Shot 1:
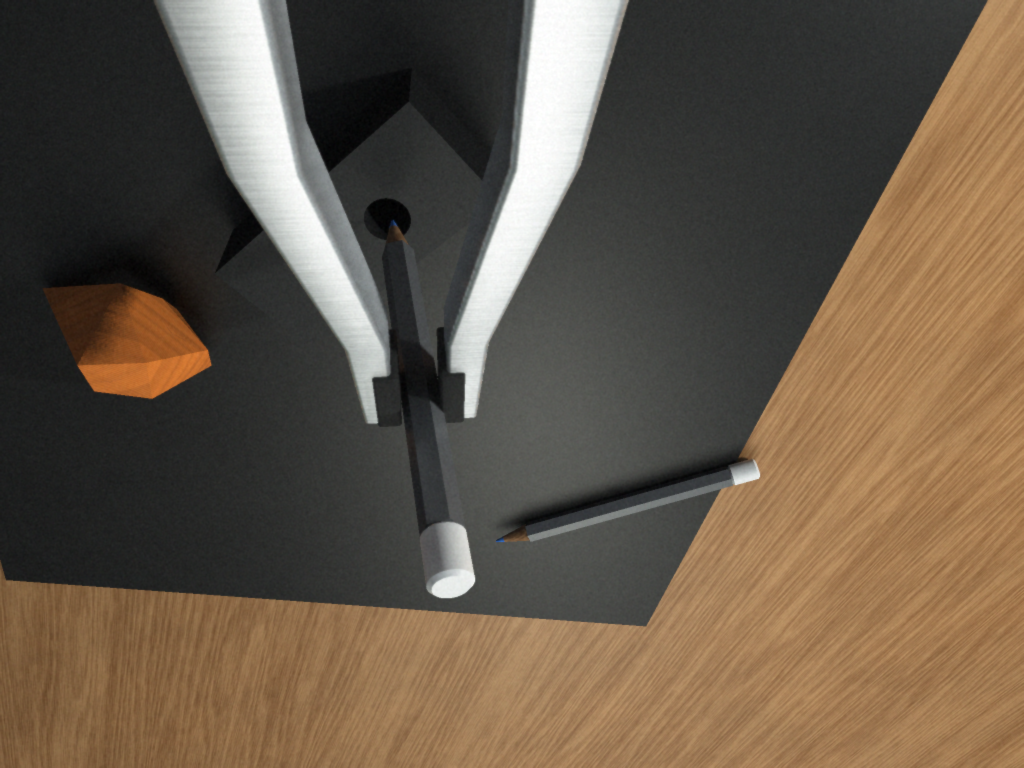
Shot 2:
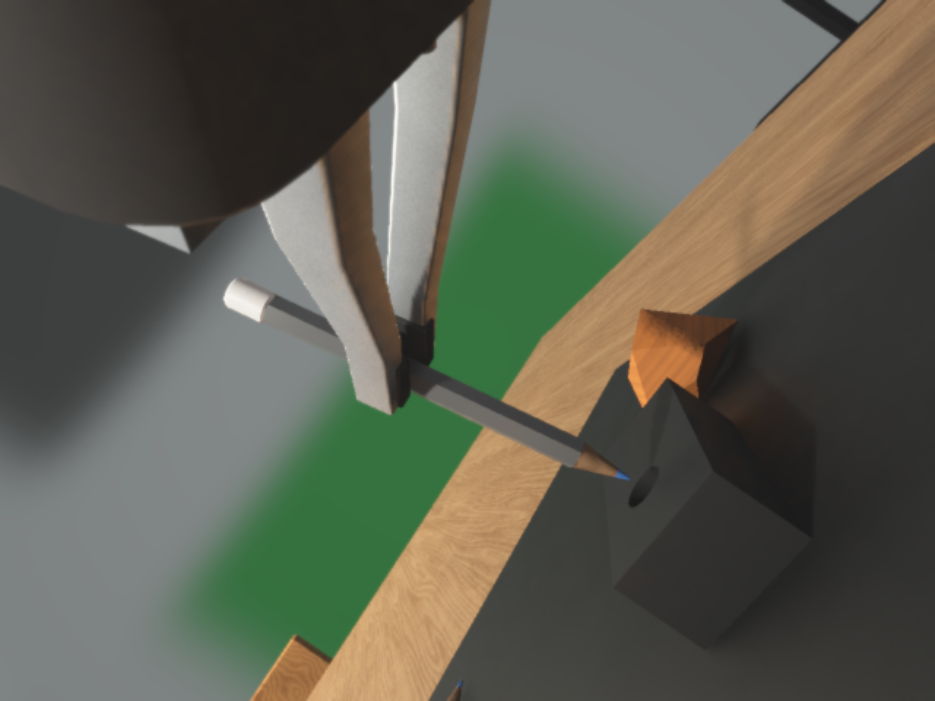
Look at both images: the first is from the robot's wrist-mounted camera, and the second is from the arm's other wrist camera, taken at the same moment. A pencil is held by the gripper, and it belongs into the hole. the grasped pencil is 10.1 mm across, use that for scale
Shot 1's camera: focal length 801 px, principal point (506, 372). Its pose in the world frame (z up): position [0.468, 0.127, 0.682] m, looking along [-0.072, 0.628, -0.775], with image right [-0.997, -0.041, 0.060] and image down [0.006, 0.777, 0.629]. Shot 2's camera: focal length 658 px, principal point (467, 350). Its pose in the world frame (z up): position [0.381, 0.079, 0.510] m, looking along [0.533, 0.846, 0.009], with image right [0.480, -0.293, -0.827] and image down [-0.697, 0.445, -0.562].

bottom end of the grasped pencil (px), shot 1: (392, 221)
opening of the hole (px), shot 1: (387, 219)
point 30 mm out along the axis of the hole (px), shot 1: (382, 267)
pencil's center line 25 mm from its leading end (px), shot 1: (400, 267)
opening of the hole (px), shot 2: (643, 486)
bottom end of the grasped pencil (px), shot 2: (629, 478)
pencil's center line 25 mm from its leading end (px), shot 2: (555, 443)
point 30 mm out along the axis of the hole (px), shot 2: (564, 432)
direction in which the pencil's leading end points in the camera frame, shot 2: [0.90, 0.43, -0.01]
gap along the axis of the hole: 6.1 mm
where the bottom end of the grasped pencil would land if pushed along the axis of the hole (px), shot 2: (645, 489)
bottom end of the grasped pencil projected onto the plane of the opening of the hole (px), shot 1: (393, 212)
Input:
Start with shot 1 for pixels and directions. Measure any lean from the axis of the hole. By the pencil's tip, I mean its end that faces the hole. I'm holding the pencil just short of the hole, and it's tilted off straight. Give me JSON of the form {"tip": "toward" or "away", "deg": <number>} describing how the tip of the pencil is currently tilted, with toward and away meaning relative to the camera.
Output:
{"tip": "toward", "deg": 3}
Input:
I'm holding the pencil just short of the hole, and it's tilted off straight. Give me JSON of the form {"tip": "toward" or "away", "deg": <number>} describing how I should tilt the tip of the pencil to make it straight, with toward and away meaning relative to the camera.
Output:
{"tip": "away", "deg": 3}
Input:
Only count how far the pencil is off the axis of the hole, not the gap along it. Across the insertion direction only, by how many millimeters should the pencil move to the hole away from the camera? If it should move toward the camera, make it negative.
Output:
+2.9 mm
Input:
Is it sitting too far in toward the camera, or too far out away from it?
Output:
Too far in toward the camera
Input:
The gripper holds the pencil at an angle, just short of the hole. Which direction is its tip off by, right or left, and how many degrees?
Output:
Left, 8 degrees
